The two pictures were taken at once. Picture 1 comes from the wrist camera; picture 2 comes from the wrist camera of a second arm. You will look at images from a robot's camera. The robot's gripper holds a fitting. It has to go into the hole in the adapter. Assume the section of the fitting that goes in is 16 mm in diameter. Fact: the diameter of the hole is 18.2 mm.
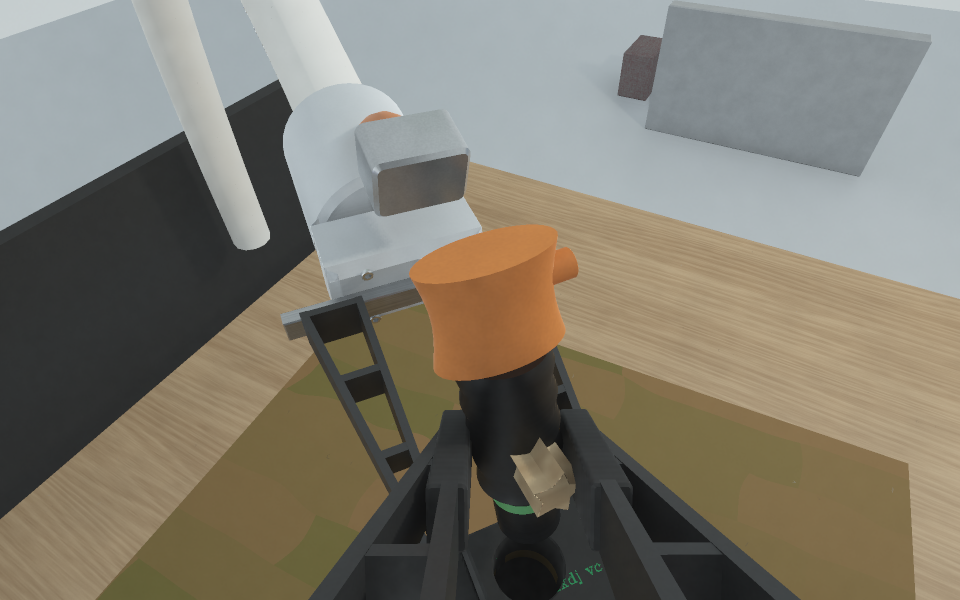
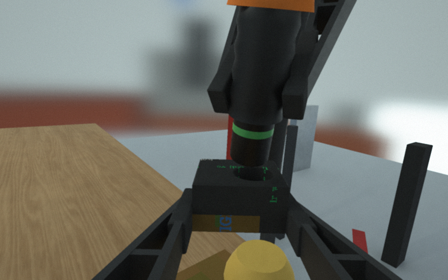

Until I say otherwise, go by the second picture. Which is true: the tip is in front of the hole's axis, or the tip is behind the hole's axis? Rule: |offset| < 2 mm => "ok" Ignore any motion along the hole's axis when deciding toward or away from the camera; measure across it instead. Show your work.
The second picture: tip at [248, 156], hole at [253, 172]
The first picture: tip at [528, 516], hole at [528, 565]
Let g be the gap along the axis, d the offset away from the second picture's camera, and s the offset to the right in the second picture
s ≈ -2.4 mm
In the second picture it looks 6.5 mm out along the axis: 0.94 g + 0.35 d = 6.5
In the first picture it looks 11.0 mm out along the axis: 0.34 g - 0.82 d - 0.46 s = 11.0
Solving: g = 9.9 mm, d = -8.0 mm
Answer: In front
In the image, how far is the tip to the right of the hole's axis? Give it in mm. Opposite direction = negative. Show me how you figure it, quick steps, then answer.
Tip at [248, 156], hole at [253, 172]
Gap along the axis ≈ 9.9 mm
Pushed straight in, it lands at [247, 179]
Its miss has a component of 5.4 px to the left
Scale that way ≈ 2.29 px/mm
Offset = 5.4 / 2.29 = 2.4 mm
Answer: -2.4
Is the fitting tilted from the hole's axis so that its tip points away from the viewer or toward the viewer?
Away
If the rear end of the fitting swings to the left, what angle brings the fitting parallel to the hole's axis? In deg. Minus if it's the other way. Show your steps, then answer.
Tip at [248, 156]
50 mm back along its center line: [267, 25]
If it were straight, that would be at [255, 27]
The difference has a component of 12.1 px to the right
At about 2.89 px/mm, that's 12.1 / 2.89 = 4.2 mm
Its rear end leans asin(4.2 / 50) = 5° that way, so its tip points to the left
Answer: 5
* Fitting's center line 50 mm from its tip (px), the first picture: [503, 366]
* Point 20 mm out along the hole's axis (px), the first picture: [533, 533]
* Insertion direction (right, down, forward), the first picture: [0.01, 0.71, 0.70]
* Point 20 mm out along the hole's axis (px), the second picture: [255, 129]
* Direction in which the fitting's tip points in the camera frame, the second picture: [-0.08, 0.89, 0.45]
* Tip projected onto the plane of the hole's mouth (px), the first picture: [526, 532]
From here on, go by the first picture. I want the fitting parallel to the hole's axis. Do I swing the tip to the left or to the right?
Left
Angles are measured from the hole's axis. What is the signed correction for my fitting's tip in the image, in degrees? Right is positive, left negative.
-10°
